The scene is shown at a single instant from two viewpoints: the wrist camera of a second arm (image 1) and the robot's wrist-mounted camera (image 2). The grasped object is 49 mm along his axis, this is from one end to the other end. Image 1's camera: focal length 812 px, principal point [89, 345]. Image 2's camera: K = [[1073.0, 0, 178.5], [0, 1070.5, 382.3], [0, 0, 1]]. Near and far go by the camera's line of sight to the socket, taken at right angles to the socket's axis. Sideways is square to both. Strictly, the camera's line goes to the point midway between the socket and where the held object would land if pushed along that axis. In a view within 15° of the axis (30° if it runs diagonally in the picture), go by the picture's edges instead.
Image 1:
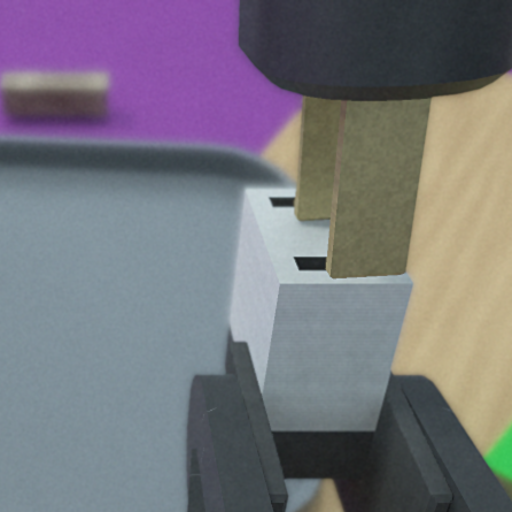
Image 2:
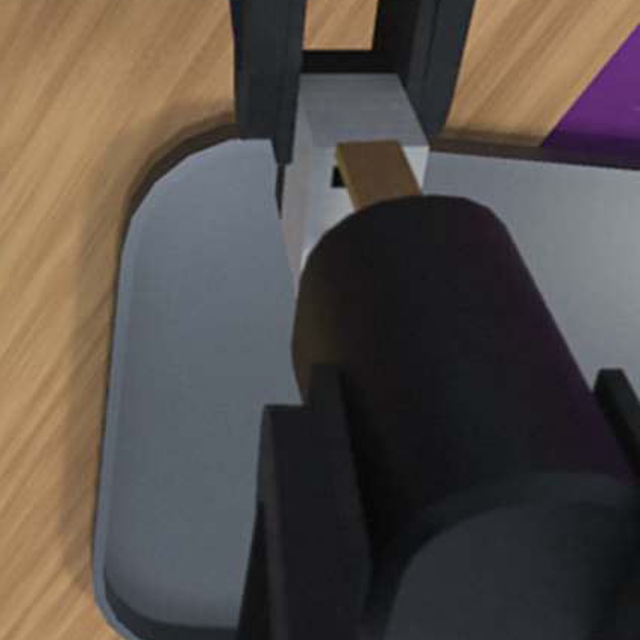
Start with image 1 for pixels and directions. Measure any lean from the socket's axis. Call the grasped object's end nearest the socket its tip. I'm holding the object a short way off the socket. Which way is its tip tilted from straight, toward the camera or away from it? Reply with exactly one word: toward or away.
toward

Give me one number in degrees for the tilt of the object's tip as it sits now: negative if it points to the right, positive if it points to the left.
-5.0°

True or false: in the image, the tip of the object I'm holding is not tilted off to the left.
True

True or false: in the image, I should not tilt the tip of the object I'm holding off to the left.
False

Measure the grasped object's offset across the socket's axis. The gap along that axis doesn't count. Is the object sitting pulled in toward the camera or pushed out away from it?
Pulled in toward the camera, 3.8 mm.

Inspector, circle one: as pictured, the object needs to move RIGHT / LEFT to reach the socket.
Left

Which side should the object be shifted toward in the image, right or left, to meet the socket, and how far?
Left, 2.4 mm
